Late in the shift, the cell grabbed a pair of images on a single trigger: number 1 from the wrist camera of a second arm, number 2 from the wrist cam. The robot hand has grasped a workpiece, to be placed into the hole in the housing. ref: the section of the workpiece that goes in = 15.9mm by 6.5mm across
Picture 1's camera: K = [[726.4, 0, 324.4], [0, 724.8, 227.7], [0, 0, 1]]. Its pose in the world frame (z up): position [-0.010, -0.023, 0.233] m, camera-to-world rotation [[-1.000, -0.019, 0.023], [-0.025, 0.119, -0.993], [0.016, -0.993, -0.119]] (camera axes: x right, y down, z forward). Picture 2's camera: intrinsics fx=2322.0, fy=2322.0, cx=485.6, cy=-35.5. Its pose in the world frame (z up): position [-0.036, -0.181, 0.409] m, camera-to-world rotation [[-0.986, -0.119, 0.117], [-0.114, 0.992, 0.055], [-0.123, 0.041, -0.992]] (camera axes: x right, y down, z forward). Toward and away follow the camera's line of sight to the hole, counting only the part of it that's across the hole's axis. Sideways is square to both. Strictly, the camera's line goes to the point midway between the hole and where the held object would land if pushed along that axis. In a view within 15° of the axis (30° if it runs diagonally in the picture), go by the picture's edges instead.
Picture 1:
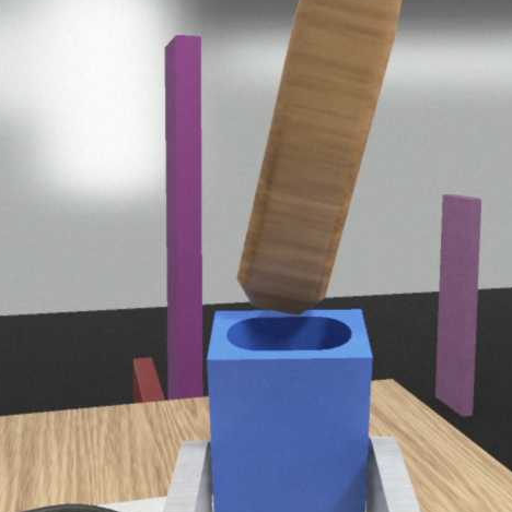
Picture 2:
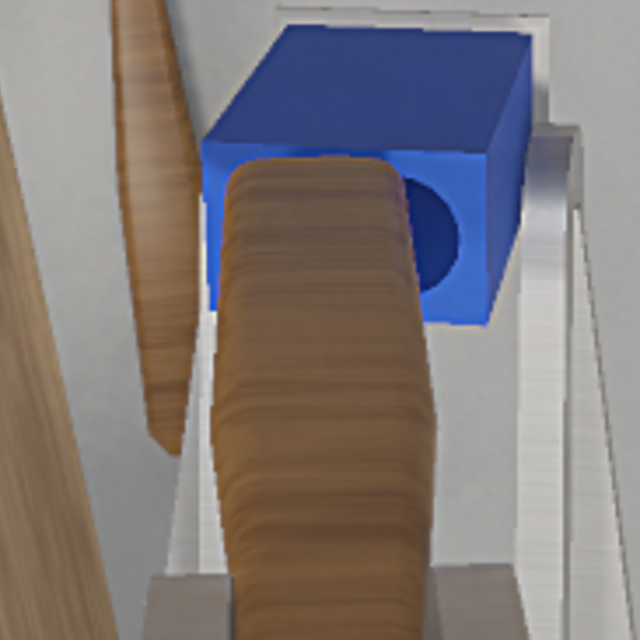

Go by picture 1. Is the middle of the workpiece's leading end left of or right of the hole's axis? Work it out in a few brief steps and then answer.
Leading end at (276,306), hole at (289,333)
Gap along the axis ≈ 1.9 mm
Pushed straight in, it lands at (276,316)
Its miss has a component of 12.9 px left
Scale that way ≈ 5.76 px/mm
Offset = 12.9 / 5.76 = 2.2 mm
Final answer: Left
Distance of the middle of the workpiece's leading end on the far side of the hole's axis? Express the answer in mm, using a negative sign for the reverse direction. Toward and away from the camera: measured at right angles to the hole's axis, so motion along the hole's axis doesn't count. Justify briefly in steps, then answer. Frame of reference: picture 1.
Picture 1: leading end at (276,306), hole at (289,333)
Picture 2: leading end at (314,176), hole at (344,234)
Let g be the gap along the axis, d the offset away from picture 1's camera, and s the offset to the right in picture 1
s ≈ -2.2 mm
In picture 1 it looks 4.7 mm out along the axis: 0.88 g + 0.48 d = 4.7
In picture 2 it looks -3.4 mm out along the axis: 0.43 g - 0.81 d - 0.4 s = -3.4
Solving: g = 1.9 mm, d = 6.3 mm
Final answer: 6.3
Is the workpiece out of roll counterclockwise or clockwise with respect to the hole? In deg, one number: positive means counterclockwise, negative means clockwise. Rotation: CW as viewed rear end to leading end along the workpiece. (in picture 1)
-2
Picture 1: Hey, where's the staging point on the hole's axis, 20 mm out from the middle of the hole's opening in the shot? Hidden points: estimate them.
(289,222)
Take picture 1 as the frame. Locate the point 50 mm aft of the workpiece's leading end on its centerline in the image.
(346,22)
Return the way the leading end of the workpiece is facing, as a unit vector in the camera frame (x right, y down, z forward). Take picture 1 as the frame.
[-0.24, 0.92, 0.32]
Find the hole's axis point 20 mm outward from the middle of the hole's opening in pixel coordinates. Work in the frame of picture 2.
(297,326)
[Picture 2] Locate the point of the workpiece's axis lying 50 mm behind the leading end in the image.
(324,433)
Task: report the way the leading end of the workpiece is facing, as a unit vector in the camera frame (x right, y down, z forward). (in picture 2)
[-0.08, -0.27, 0.96]
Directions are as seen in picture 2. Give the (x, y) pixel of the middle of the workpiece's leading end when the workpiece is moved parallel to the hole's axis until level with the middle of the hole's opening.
(319,169)
